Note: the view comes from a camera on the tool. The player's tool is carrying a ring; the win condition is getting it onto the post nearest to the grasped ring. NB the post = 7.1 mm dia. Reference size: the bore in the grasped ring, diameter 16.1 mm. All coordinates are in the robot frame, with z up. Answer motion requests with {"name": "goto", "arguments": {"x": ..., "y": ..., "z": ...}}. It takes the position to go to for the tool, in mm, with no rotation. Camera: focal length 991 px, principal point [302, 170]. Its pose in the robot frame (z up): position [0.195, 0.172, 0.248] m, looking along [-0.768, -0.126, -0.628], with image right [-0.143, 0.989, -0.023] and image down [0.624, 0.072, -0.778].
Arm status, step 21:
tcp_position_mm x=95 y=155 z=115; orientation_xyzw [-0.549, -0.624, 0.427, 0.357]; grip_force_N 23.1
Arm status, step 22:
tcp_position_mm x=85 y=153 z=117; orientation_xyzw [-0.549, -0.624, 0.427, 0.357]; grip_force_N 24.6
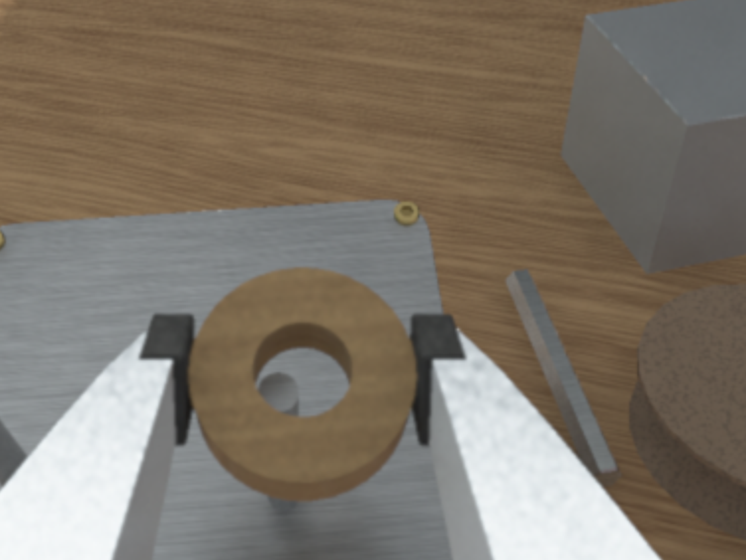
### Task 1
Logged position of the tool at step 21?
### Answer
x=95 y=155 z=115
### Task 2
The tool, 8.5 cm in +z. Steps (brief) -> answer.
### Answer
Now at x=85 y=153 z=117
Move by x=0 y=0 z=85
x: 85 + 0 = 85
y: 153 + 0 = 153
z: 117 + 85 = 202
Answer: {"name": "goto", "arguments": {"x": 85, "y": 153, "z": 202}}
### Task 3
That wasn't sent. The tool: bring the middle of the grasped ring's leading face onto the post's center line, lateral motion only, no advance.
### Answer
{"name": "goto", "arguments": {"x": 85, "y": 149, "z": 117}}
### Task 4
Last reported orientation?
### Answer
[-0.549, -0.624, 0.427, 0.357]
